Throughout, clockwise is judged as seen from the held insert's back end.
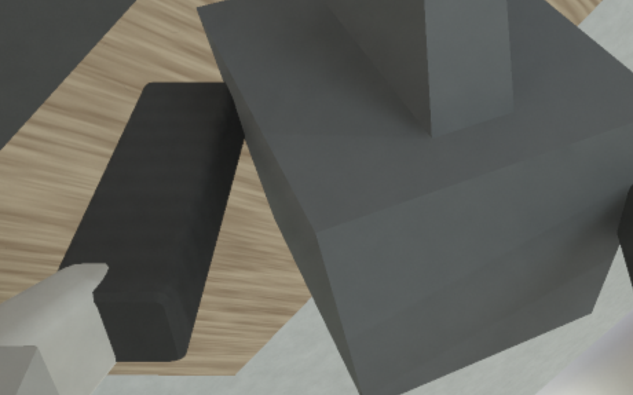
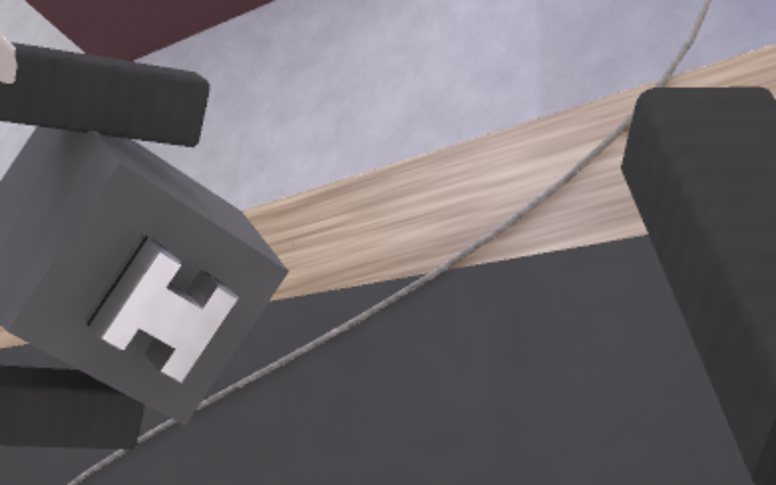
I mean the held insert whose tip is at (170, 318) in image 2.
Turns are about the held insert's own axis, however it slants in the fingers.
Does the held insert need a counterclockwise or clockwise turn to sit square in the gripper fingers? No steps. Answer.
clockwise
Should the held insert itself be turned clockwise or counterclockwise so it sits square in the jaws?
clockwise
